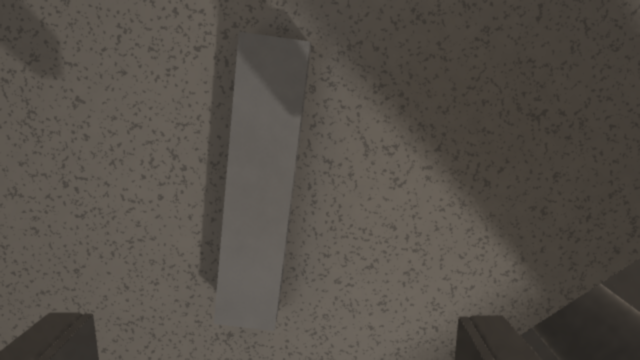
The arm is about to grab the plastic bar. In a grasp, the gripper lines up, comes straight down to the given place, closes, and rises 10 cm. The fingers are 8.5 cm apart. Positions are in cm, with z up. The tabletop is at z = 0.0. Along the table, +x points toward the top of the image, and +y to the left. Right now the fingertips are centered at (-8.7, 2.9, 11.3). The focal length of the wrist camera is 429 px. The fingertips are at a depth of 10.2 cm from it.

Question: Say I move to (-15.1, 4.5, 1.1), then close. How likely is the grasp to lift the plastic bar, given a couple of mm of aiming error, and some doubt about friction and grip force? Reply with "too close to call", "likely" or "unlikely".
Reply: unlikely

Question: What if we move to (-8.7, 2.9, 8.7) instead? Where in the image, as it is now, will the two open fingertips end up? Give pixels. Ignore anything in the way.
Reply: (141, 291) and (428, 293)

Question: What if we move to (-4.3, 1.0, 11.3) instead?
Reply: (164, 162) and (561, 165)
